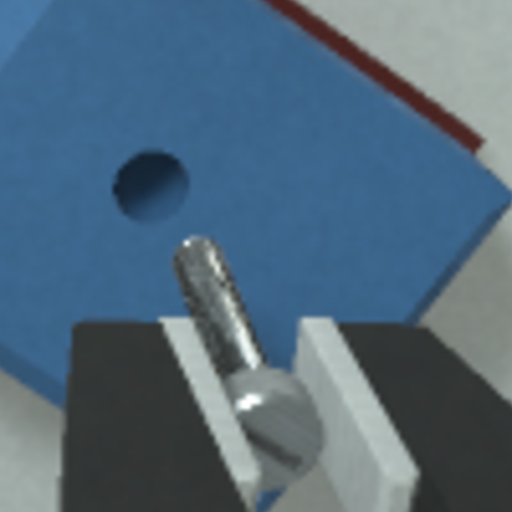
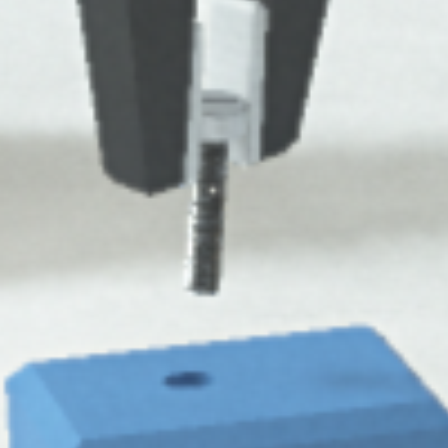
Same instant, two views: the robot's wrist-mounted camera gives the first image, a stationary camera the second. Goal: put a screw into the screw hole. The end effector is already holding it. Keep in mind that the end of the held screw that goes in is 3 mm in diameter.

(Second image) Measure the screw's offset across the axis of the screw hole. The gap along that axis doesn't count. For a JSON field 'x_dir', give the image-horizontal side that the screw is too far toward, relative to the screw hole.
right
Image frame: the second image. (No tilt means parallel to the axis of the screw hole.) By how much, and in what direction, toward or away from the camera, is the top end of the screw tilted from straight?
8° toward the camera
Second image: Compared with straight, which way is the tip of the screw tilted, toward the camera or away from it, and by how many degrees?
Away from the camera, 8°
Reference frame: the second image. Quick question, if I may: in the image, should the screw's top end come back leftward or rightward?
It should come back 6° leftward.
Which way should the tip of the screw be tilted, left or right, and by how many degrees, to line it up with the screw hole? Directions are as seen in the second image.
Right, 6 degrees
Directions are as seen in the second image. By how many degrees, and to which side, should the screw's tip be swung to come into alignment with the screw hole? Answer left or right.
6 degrees, right
